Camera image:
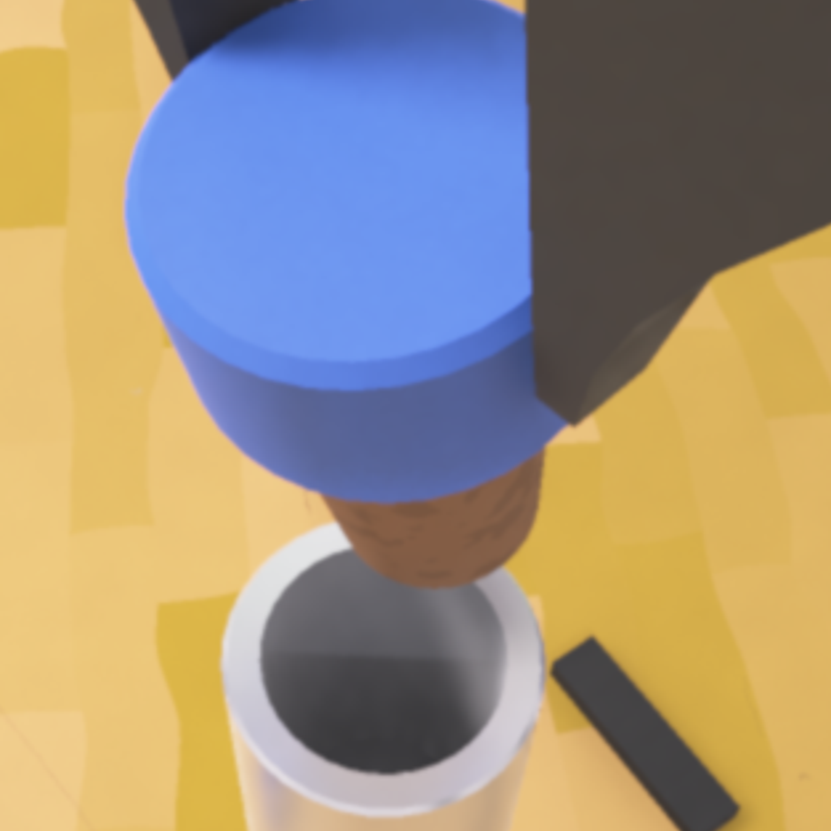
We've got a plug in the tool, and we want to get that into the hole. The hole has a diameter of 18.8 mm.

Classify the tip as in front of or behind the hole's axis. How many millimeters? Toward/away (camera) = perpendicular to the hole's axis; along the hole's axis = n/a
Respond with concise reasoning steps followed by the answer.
Tip at [437, 492], hole at [383, 653]
Gap along the axis ≈ 8.3 mm
Pushed straight in, it lands at [432, 546]
Its miss has a component of 111.0 px away from the viewer
Scale that way ≈ 11.66 px/mm
Offset = 111.0 / 11.66 = 9.5 mm
Answer: 9.5 mm behind
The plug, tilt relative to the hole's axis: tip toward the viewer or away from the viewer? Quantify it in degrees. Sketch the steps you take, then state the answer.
Tip at [437, 492]
30 mm back along its center line: [390, 279]
If it were straight, that would be at [458, 231]
The difference has a component of 47.3 px toward the viewer
At about 13.14 px/mm, that's 47.3 / 13.14 = 3.6 mm
Its rear end leans asin(3.6 / 30) = 7° that way, so its tip points away from the viewer
Answer: 7° away
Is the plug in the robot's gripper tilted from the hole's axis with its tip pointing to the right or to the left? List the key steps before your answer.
Tip at [437, 492]
30 mm back along its center line: [390, 279]
If it were straight, that would be at [458, 231]
The difference has a component of 64.9 px to the left
At about 17.12 px/mm, that's 64.9 / 17.12 = 3.8 mm
Its rear end leans asin(3.8 / 30) = 7° that way, so its tip points to the right
Answer: Right
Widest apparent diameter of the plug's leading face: 204 px
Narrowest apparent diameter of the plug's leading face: 185 px
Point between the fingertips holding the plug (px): [397, 239]
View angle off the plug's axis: 25°
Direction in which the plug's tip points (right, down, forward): [0.16, 0.50, 0.85]
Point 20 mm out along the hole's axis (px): [387, 522]
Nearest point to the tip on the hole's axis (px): [385, 603]
